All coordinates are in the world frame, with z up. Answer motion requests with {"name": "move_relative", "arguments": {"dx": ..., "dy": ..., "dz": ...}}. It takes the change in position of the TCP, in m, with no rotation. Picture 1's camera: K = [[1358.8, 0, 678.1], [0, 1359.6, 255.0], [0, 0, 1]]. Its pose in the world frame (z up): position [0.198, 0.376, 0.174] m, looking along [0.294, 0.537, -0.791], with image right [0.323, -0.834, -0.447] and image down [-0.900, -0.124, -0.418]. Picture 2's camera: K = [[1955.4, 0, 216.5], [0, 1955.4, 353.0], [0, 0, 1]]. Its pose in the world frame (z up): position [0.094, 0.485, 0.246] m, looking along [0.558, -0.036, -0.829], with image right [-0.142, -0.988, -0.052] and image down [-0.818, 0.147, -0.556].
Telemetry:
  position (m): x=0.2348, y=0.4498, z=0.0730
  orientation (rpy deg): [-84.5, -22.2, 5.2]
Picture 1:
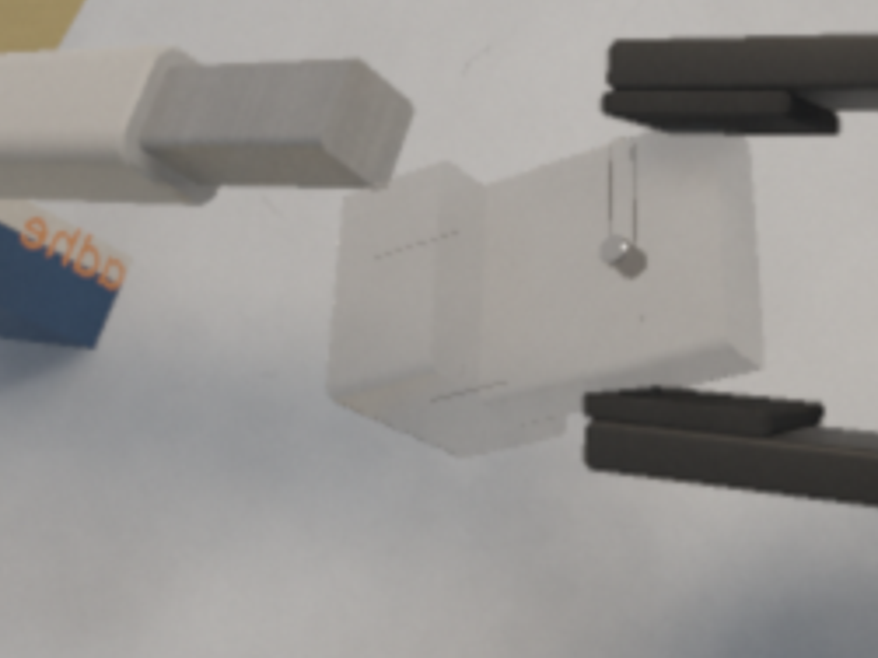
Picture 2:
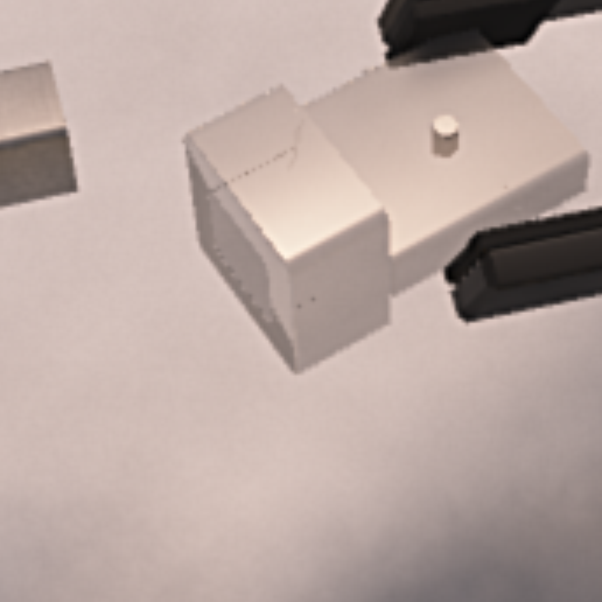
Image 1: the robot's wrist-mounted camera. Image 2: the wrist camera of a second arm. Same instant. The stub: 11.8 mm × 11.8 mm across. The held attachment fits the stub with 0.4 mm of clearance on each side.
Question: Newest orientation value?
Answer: [-84.5, -22.2, 5.2]

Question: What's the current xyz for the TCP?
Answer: x=0.2348, y=0.4498, z=0.0730

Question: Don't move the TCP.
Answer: {"name": "move_relative", "arguments": {"dx": 0.0000, "dy": 0.0000, "dz": 0.0000}}
